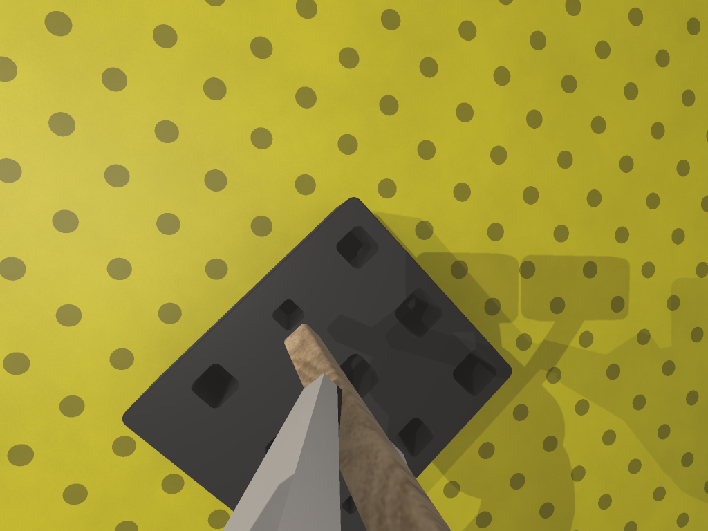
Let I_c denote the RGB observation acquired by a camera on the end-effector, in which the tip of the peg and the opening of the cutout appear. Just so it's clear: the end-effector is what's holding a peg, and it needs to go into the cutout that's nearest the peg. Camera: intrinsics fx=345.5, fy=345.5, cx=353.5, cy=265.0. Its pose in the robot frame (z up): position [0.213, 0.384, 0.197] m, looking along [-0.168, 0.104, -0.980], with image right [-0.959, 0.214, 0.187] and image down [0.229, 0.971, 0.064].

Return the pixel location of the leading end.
(302, 340)
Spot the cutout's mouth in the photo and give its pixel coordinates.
(288, 315)
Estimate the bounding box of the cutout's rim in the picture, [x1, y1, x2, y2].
[270, 297, 306, 332]
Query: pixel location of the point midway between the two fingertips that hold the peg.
(354, 419)
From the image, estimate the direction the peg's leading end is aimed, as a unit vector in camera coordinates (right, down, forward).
[-0.37, -0.23, 0.90]
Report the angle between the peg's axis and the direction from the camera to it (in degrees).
29°
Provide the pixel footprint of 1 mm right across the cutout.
2.3
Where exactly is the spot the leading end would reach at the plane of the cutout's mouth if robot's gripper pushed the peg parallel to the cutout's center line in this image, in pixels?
(299, 317)
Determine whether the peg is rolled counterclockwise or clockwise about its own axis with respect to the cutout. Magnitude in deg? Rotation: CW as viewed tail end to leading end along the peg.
Clockwise, 2°
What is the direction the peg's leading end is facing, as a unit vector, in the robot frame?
[0.15, -0.21, -0.97]
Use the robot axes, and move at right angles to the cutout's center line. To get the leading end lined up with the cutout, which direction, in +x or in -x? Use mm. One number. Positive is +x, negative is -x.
+4.3
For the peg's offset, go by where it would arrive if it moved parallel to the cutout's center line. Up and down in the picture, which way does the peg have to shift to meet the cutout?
Up
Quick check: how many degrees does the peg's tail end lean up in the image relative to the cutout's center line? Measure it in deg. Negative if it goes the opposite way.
-10
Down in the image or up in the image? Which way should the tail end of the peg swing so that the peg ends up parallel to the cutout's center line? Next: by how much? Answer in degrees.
Up, 10°
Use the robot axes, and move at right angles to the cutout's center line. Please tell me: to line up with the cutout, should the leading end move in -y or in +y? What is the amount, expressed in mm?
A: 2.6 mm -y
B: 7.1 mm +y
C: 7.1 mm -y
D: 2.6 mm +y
A
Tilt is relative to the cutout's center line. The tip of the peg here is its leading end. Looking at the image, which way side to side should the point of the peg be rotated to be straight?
Right
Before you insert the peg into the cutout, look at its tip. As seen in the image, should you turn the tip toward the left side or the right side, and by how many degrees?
The right side, 11 degrees
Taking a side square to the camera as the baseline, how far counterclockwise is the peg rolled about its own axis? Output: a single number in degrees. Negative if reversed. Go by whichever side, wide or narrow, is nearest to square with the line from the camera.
+15
